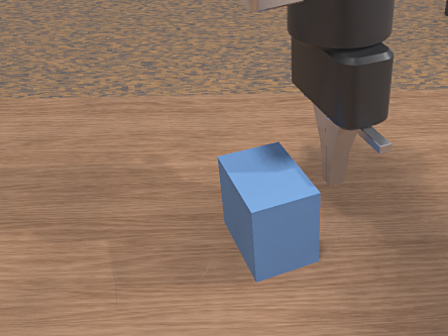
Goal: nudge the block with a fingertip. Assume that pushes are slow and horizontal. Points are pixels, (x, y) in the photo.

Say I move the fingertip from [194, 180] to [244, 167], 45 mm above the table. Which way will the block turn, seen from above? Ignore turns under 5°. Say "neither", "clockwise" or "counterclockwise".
clockwise
